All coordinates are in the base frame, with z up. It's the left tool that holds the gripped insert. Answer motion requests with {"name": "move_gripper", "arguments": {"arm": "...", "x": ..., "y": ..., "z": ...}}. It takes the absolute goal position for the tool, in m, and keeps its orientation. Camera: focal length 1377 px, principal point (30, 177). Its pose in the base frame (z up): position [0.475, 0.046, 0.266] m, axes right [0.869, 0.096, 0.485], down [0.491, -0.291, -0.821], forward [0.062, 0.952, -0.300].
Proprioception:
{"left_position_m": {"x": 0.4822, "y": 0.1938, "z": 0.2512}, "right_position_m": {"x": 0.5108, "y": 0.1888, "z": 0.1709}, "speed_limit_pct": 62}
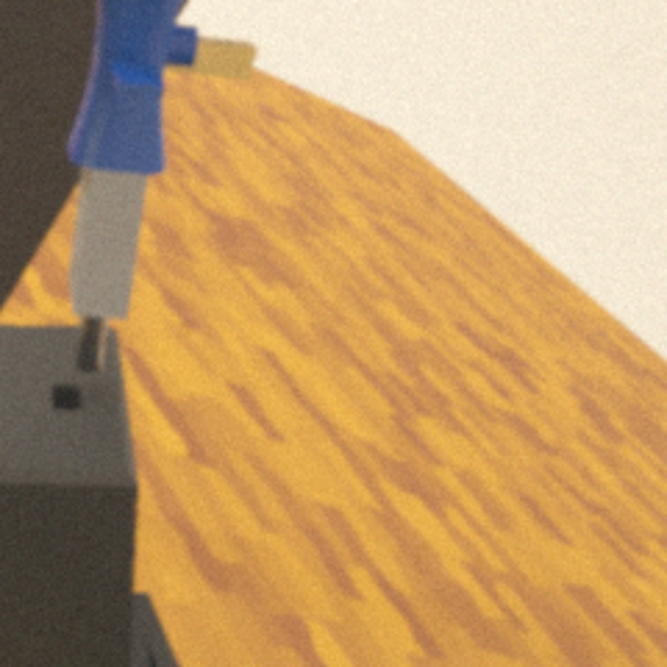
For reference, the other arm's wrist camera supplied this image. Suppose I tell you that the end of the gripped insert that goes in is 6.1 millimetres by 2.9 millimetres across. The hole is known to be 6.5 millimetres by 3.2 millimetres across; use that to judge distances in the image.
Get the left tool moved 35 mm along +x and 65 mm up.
{"name": "move_gripper", "arguments": {"arm": "left", "x": 0.5172, "y": 0.1938, "z": 0.3162}}

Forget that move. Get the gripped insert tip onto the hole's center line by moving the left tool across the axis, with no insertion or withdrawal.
{"name": "move_gripper", "arguments": {"arm": "left", "x": 0.4802, "y": 0.1900, "z": 0.2502}}
